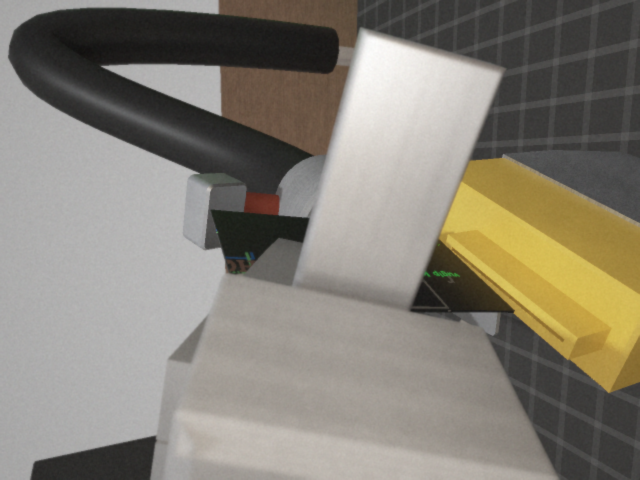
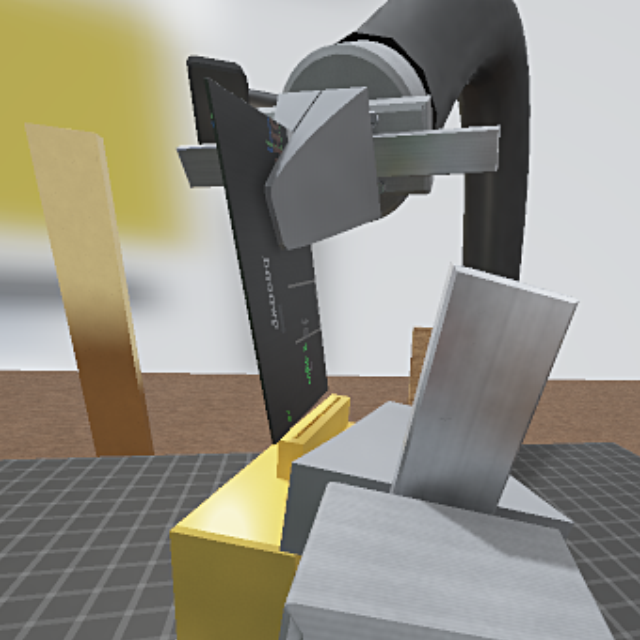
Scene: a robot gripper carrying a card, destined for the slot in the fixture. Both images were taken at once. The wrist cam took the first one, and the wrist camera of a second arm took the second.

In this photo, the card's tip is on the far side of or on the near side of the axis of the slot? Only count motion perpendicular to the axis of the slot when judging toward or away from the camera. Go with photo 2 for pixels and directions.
Near side

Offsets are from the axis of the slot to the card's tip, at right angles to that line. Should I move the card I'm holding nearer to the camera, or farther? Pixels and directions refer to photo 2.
I should move it farther.

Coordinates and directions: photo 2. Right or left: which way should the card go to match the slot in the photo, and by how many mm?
Right, 5.6 mm

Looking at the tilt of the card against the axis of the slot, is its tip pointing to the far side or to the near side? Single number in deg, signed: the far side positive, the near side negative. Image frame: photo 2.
1

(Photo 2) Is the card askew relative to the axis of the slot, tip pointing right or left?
Right

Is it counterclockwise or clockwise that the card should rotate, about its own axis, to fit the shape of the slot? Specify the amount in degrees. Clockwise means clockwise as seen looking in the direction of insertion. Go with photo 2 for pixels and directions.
0°

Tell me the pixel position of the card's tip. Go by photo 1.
(465, 265)

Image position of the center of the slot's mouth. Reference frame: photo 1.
(499, 288)

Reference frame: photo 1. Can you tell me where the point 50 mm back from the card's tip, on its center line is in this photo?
(337, 258)

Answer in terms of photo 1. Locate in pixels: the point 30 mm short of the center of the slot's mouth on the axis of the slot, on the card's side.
(424, 304)

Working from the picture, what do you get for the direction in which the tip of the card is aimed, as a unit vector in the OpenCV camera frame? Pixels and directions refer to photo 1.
[0.92, 0.06, 0.40]

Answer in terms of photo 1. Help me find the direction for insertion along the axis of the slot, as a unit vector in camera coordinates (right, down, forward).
[0.92, -0.13, 0.37]

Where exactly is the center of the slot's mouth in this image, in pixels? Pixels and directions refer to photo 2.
(320, 414)

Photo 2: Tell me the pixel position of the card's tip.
(305, 413)

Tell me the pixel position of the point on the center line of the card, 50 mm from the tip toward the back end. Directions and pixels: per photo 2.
(282, 259)

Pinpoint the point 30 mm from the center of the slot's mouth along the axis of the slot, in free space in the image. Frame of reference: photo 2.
(326, 336)

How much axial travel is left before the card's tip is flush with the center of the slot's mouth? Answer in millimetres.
4.2 mm

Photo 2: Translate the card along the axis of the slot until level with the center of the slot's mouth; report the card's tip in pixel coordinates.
(304, 424)

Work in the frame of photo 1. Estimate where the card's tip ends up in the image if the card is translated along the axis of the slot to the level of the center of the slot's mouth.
(474, 263)

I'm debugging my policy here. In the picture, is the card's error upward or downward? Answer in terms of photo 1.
Upward

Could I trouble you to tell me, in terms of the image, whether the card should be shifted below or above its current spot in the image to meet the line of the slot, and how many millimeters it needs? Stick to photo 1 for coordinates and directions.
Below, 10.1 mm
